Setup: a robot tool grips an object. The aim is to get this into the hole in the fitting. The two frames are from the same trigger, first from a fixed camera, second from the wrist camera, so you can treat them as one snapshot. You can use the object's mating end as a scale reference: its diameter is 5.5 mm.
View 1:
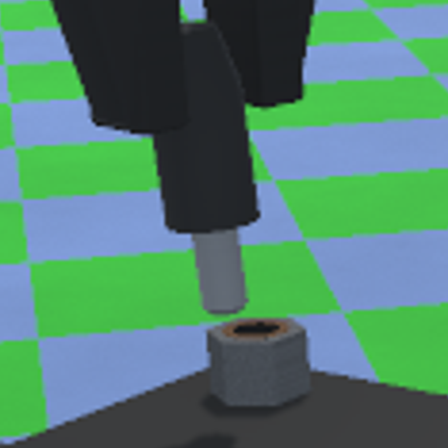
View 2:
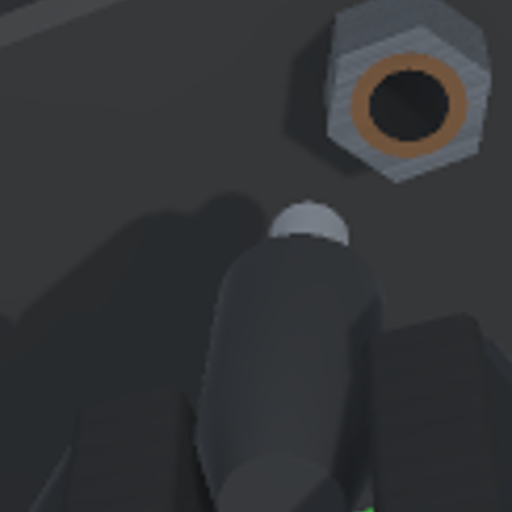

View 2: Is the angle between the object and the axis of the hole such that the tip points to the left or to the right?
right
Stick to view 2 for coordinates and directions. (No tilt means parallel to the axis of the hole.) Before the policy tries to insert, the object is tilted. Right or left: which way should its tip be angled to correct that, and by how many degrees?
Left, 2.7 degrees
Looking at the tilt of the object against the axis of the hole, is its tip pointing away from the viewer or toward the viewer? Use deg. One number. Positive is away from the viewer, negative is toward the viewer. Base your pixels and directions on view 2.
1.9
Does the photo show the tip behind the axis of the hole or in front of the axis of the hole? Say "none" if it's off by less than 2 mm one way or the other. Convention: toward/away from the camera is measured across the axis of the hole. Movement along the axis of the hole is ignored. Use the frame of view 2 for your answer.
behind
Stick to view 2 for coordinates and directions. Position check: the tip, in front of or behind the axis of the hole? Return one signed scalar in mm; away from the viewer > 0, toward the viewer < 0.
7
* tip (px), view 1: (226, 311)
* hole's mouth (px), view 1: (256, 329)
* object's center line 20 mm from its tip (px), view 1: (201, 146)
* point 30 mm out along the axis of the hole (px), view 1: (236, 88)
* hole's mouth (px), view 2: (408, 105)
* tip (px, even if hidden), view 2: (309, 232)
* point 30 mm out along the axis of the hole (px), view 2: (434, 324)
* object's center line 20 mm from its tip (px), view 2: (295, 378)
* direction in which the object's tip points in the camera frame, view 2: [0.05, -0.39, 0.92]
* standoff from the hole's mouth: 5 mm
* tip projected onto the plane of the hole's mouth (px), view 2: (309, 196)
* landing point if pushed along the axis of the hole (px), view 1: (229, 353)
